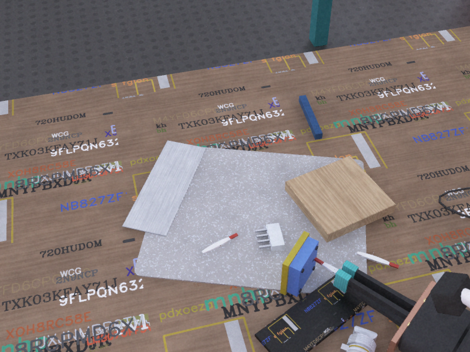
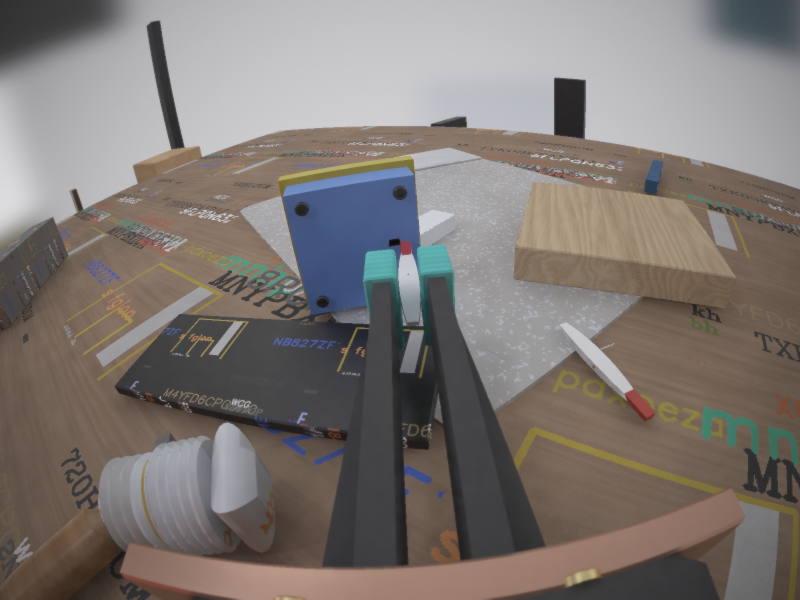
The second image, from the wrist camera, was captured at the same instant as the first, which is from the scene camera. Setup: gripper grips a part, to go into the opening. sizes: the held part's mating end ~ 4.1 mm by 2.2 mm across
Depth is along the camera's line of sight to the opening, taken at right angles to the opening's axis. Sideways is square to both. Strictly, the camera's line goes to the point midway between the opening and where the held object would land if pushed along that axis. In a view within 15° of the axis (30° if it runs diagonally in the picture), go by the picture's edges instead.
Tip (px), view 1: [315, 258]
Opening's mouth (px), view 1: [313, 260]
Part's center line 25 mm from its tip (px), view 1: [334, 270]
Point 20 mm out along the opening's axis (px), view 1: [330, 268]
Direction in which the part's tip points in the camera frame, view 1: [-0.78, -0.45, 0.44]
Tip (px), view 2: [405, 243]
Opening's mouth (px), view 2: [394, 242]
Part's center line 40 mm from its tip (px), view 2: [411, 305]
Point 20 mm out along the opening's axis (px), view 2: [404, 267]
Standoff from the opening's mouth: 0.4 mm
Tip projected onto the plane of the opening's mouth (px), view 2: [405, 243]
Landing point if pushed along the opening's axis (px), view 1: [314, 258]
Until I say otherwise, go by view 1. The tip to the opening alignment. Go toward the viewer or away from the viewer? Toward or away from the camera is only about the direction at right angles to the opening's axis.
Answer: Toward
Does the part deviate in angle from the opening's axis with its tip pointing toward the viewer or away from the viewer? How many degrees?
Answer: Away, 5°
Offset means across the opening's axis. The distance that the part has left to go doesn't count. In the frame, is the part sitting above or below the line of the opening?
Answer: Above
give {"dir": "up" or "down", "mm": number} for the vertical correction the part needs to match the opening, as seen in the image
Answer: {"dir": "down", "mm": 2.6}
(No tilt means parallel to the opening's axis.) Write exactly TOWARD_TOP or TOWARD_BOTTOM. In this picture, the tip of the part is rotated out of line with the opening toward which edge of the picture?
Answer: TOWARD_TOP
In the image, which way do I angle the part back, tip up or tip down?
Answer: Tip down
